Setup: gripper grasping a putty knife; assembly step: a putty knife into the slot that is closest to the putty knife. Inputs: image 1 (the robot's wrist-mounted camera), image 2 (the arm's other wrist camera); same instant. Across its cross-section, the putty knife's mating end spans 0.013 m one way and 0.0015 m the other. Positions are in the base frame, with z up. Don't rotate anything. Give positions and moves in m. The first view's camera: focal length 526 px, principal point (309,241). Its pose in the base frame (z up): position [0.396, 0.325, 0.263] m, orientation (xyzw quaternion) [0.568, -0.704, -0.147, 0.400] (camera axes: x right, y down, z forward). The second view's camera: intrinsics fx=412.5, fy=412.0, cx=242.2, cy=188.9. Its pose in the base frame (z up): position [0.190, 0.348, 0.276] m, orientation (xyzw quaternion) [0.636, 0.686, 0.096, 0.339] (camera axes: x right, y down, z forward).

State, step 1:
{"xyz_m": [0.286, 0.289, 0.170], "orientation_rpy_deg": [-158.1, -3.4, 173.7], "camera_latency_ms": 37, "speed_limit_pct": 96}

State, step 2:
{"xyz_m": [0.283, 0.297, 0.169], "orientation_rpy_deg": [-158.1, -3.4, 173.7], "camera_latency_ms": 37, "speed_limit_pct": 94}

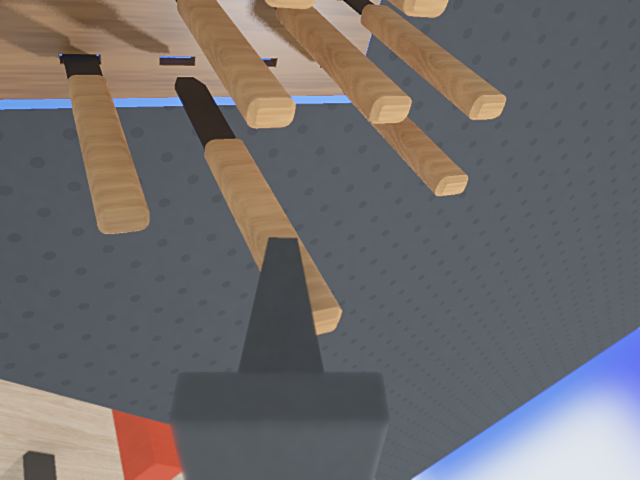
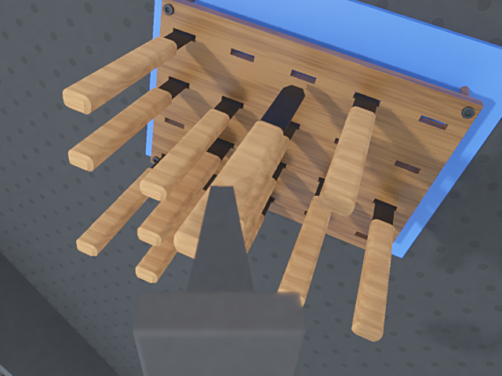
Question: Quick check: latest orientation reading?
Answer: [-158.1, -3.4, 173.7]

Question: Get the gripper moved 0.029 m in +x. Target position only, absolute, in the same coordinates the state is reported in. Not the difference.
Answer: [0.312, 0.297, 0.169]
